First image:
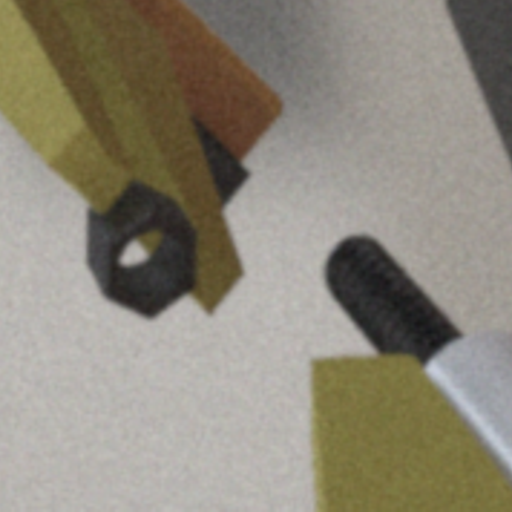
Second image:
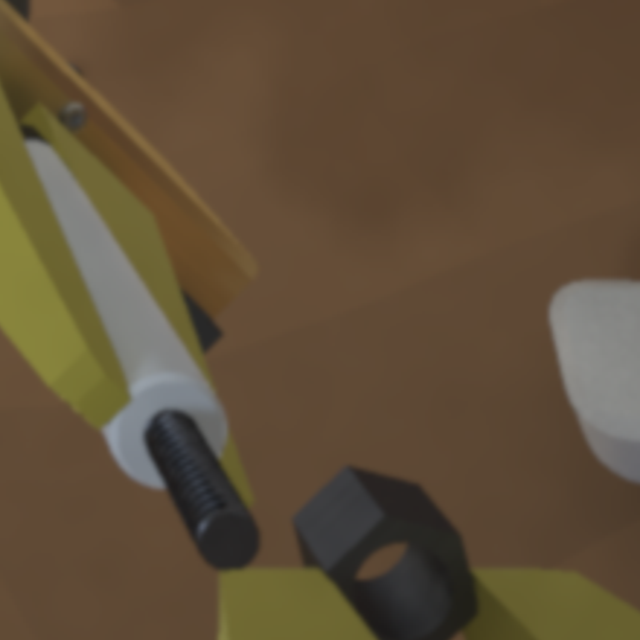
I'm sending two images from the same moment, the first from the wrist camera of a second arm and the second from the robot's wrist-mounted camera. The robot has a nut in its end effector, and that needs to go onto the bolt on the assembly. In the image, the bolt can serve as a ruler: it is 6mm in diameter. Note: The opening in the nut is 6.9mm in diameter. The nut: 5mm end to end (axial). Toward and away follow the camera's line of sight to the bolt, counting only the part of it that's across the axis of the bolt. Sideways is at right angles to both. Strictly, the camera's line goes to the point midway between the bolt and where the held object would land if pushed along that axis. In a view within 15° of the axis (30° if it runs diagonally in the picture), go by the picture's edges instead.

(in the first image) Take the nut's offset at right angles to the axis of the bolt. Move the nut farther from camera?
No
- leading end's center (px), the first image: (152, 267)
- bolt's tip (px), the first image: (354, 267)
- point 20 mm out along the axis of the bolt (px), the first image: (231, 124)
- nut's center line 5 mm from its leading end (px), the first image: (131, 231)
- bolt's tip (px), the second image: (229, 542)
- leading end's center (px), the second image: (361, 533)
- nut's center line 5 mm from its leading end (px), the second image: (402, 590)
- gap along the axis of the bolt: 18 mm
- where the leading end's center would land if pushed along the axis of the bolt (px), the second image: (250, 377)
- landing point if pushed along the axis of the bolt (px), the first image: (248, 425)
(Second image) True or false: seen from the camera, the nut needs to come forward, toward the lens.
False
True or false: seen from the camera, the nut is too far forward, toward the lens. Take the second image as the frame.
True
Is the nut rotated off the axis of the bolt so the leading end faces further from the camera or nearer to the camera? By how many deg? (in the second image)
nearer, 0.4 degrees
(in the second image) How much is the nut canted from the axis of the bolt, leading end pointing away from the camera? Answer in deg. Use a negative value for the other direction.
-0.4
